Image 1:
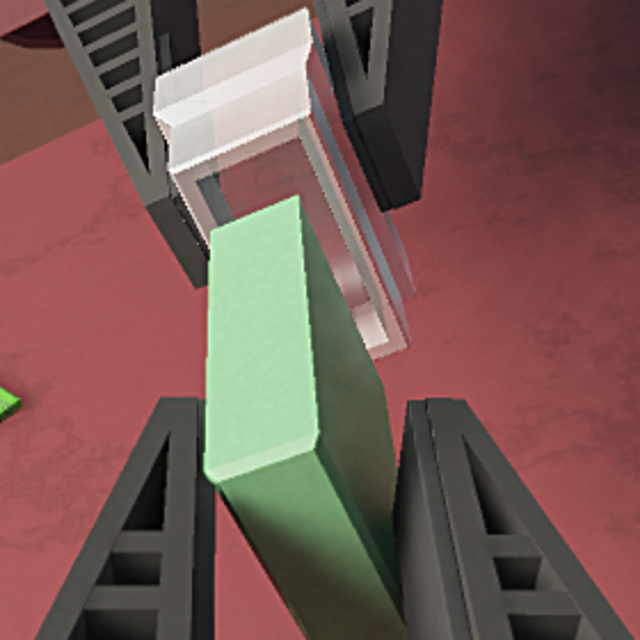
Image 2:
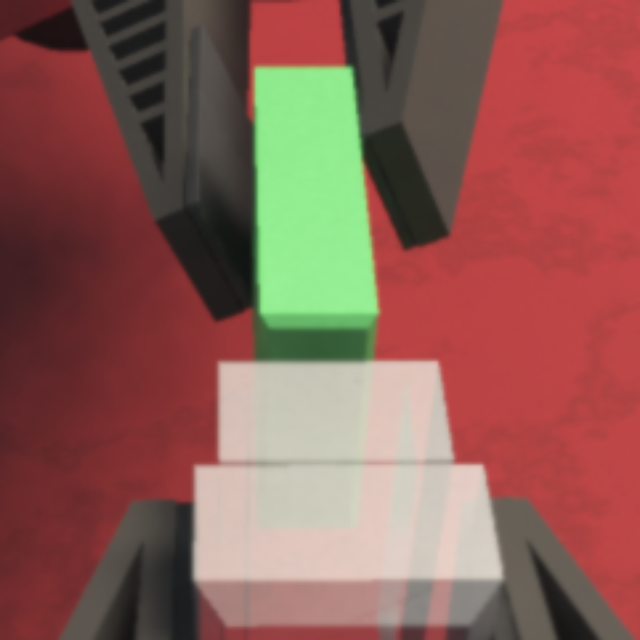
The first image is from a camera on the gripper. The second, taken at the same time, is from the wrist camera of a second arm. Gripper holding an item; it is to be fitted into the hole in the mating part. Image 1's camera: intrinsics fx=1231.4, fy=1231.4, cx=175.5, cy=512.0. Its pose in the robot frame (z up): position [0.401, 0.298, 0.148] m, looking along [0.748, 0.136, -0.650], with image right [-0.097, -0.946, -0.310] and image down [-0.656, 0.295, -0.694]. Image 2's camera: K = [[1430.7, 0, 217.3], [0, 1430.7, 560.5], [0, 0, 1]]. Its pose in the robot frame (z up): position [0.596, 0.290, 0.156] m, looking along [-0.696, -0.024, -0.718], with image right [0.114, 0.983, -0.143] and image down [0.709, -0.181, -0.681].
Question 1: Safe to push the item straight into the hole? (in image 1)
Yes. It's lined up and straight, so slide it straight in.

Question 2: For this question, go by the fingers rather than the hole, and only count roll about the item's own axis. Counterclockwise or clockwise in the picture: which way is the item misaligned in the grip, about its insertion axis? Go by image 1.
counterclockwise
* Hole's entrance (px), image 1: (296, 265)
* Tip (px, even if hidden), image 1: (301, 308)
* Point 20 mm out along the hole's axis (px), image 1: (306, 373)
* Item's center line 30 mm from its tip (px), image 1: (316, 503)
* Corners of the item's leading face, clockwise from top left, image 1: (220, 230), (293, 201), (374, 379), (308, 403)
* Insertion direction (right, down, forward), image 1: [0.03, -0.66, 0.75]
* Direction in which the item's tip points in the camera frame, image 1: [0.03, -0.66, 0.75]
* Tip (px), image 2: (312, 435)
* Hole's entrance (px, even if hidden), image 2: (318, 508)
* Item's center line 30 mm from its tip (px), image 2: (300, 221)
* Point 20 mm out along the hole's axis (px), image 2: (307, 344)
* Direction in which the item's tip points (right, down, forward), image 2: [-0.01, 0.75, -0.66]
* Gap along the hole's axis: 8 mm
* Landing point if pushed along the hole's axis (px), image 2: (317, 509)
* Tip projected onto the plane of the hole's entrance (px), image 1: (297, 265)

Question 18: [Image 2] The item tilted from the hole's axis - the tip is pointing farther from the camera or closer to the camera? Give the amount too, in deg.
0°
